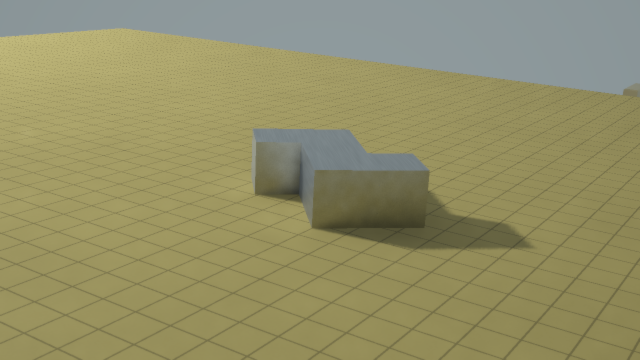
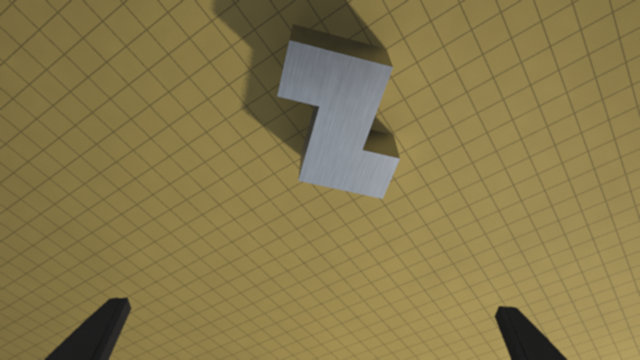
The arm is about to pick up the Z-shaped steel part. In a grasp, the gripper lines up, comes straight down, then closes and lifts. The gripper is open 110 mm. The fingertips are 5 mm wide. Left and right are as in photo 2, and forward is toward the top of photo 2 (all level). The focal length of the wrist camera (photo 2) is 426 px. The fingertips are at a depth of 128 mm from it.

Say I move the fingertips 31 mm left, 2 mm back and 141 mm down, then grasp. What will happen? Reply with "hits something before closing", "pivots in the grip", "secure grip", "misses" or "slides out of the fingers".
hits something before closing

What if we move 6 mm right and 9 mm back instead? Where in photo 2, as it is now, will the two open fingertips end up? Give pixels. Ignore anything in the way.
[158, 321] and [509, 329]

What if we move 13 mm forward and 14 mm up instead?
[96, 314] and [526, 323]

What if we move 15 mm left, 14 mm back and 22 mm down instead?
[122, 277] and [425, 284]

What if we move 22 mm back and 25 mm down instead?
[170, 285] and [460, 291]

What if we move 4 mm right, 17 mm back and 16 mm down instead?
[171, 295] and [482, 302]

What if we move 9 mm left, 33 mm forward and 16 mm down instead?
[89, 182] and [473, 191]
